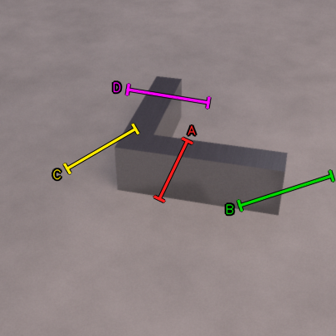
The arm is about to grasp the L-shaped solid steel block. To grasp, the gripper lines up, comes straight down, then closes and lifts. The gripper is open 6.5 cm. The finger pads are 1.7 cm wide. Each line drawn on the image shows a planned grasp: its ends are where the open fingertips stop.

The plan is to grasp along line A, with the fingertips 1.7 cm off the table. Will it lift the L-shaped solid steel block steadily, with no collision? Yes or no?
Yes
